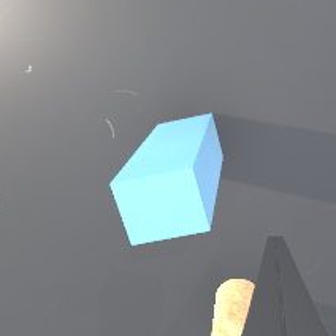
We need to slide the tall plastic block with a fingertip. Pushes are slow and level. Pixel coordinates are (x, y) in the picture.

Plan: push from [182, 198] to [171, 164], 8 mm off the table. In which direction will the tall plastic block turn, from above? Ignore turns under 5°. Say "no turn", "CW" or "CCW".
CW

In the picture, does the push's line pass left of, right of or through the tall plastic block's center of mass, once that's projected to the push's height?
Left of it
